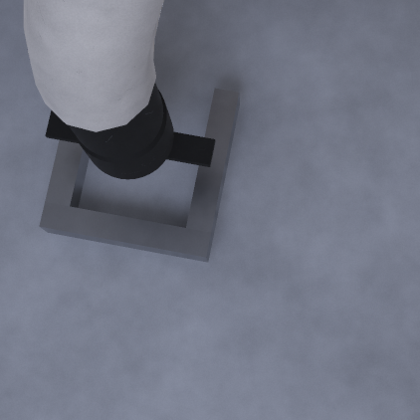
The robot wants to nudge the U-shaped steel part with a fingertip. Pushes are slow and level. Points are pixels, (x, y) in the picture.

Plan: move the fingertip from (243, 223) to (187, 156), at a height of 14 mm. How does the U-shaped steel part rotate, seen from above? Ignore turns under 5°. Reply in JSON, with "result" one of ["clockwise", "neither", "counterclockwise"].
{"result": "counterclockwise"}
